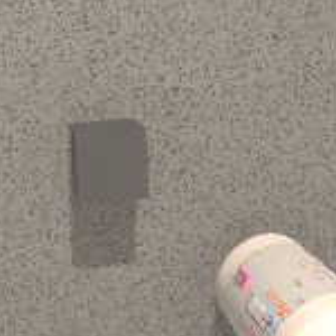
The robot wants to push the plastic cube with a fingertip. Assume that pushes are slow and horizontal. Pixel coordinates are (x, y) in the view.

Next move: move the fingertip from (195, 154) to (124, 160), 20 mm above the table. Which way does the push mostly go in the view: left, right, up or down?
left

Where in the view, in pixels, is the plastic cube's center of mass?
(107, 159)

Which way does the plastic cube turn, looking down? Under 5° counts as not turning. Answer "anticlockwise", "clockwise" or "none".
none
